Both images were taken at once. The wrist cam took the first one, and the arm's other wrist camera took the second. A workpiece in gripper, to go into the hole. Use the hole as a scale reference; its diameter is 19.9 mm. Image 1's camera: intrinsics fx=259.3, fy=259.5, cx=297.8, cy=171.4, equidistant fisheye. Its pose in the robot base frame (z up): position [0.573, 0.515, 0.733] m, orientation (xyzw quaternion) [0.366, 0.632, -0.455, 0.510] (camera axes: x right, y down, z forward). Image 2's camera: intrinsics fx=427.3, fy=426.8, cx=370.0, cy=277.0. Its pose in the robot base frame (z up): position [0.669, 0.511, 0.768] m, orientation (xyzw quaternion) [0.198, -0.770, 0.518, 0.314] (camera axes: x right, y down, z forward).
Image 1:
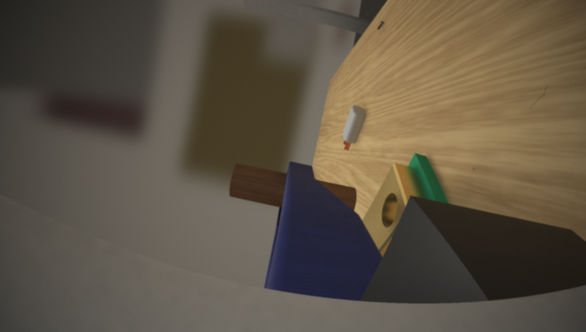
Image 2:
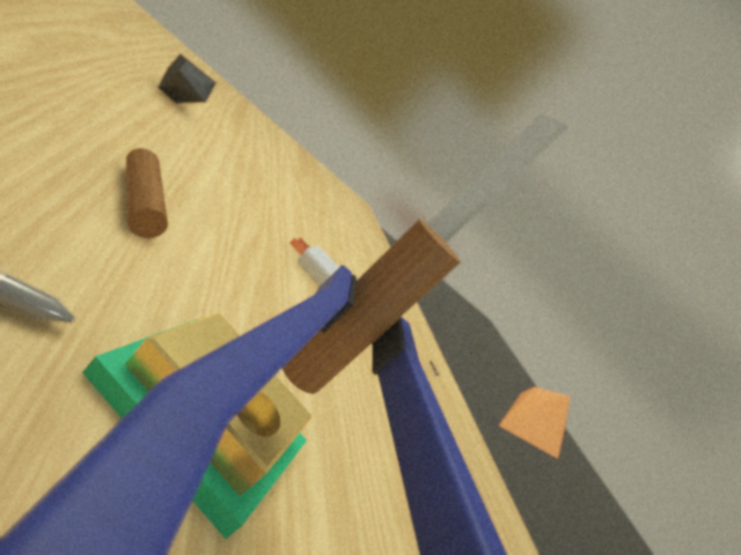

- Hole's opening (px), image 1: [389, 210]
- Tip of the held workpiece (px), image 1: [350, 203]
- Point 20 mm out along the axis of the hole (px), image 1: [356, 204]
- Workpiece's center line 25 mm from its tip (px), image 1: [305, 194]
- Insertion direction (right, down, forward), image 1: [0.98, 0.20, 0.07]
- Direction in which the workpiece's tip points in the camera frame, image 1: [0.98, 0.21, 0.07]
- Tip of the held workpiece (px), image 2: [301, 371]
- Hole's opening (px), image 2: [258, 411]
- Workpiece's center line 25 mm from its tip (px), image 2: [351, 323]
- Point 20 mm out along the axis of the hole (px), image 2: [294, 376]
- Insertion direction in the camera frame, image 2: [-0.69, 0.67, 0.27]
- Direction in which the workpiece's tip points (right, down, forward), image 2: [-0.69, 0.67, 0.26]
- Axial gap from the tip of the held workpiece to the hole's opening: 23.7 mm
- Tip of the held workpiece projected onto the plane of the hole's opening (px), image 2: [257, 413]
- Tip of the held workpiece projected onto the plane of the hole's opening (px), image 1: [389, 211]

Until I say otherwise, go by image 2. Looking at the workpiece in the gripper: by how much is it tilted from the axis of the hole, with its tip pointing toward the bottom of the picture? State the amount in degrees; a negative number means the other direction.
-0.2

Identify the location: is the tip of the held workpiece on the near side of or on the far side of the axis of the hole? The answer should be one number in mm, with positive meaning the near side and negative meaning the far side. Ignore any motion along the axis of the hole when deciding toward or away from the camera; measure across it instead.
+0.9

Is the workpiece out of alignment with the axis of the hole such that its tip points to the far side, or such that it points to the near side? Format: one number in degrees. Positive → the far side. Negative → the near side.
-0.1

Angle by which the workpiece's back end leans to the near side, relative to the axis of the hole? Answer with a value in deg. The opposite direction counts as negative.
-0.1

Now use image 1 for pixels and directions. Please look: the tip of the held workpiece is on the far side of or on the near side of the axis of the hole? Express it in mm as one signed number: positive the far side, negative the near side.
-0.8

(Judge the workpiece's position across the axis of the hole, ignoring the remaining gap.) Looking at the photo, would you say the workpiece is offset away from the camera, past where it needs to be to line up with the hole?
No
